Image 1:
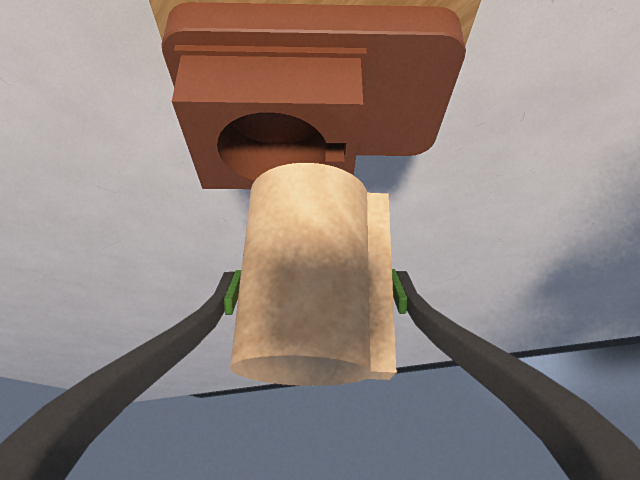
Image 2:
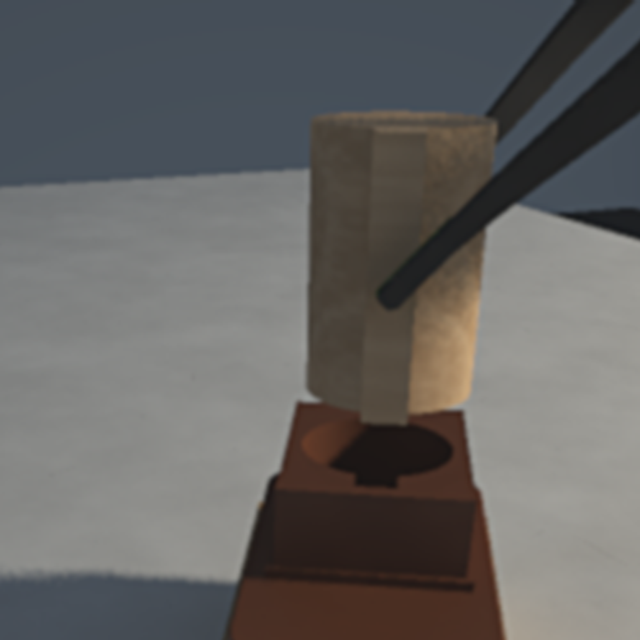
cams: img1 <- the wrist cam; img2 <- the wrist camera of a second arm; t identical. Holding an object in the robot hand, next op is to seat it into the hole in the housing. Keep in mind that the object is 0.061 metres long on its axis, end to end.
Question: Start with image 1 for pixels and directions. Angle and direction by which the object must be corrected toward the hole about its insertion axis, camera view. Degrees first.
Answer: 2° counterclockwise

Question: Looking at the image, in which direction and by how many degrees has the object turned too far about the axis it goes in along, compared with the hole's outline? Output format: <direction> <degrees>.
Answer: clockwise 2

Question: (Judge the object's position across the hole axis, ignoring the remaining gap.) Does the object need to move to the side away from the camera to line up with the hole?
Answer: Yes

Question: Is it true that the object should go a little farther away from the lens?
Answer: Yes

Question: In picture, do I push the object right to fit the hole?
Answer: No

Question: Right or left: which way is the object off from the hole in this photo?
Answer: It's off to the right.
